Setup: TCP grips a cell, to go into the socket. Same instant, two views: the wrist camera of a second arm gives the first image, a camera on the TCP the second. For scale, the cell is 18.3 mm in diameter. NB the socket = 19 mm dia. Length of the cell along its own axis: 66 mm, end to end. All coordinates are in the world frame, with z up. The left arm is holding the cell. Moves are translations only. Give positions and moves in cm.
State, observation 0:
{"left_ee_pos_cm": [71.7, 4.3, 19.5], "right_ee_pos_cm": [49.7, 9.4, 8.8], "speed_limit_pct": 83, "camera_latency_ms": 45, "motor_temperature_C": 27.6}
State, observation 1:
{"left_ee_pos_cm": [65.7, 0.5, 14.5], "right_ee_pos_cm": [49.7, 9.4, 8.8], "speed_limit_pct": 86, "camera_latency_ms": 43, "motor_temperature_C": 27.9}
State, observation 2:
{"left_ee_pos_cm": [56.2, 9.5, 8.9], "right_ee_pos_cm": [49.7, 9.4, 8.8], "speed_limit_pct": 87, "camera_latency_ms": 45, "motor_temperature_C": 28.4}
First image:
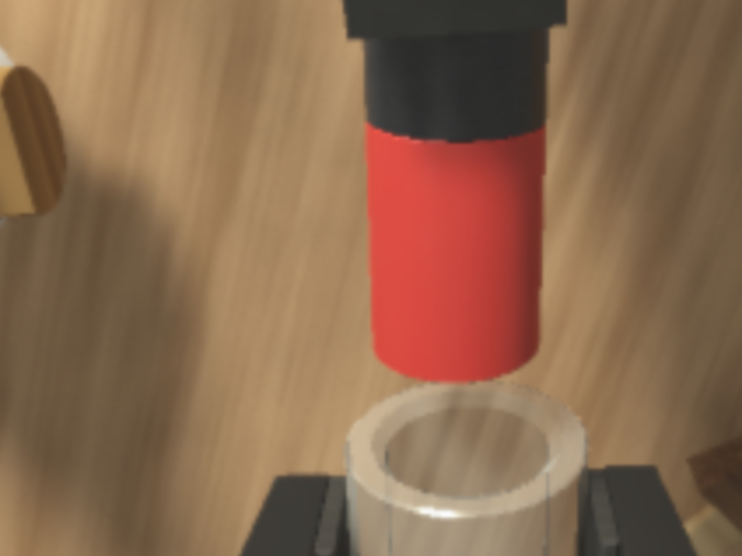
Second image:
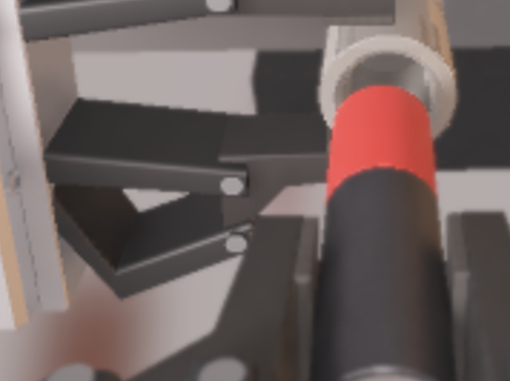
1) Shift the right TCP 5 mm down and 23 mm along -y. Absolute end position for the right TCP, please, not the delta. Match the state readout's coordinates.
[49.7, 7.1, 8.3]
